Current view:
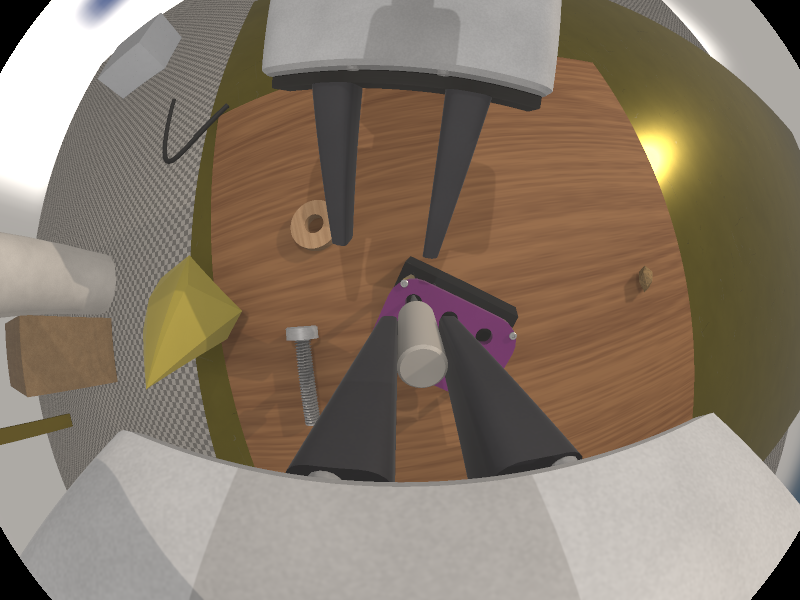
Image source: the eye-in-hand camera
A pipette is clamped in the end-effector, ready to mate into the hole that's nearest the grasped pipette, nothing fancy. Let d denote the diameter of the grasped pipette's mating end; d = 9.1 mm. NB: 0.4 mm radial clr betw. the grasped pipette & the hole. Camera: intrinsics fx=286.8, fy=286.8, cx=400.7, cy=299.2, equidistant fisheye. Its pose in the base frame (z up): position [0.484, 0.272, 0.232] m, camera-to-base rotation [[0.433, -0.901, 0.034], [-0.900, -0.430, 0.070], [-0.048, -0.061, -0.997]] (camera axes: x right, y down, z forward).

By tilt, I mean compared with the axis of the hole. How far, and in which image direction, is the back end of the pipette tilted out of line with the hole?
9° to the right
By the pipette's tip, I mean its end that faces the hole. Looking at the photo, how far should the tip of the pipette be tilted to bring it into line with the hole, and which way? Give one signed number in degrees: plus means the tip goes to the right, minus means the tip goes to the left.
9°
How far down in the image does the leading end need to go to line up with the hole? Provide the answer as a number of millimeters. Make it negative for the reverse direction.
4
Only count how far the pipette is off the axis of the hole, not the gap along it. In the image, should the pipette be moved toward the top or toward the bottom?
Bottom
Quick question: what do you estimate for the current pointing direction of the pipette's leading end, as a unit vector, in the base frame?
[0.32, 0.20, -0.93]
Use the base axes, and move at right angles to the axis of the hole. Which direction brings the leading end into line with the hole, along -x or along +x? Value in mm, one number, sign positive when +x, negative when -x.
-3
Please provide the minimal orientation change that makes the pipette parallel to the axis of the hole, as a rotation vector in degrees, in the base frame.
[-11, 5, -3]
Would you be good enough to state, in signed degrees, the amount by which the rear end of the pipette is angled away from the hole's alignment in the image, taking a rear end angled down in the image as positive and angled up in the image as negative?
+9°
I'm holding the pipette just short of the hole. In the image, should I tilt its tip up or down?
Down
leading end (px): (413, 296)
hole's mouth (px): (413, 302)
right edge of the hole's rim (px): (422, 303)
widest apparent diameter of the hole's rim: 18 px
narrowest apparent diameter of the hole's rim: 17 px
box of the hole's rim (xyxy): [404, 294, 422, 311]
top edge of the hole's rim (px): (413, 294)
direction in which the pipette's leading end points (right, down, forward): [0.00, -0.31, 0.95]
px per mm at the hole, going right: 1.8
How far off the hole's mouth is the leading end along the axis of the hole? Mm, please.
Can't tell exactly from nearly end-on: probably 0 to 10 mm. A look from the side would settle it.
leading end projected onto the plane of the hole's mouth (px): (413, 296)
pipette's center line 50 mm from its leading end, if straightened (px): (398, 315)
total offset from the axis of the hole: 4 mm
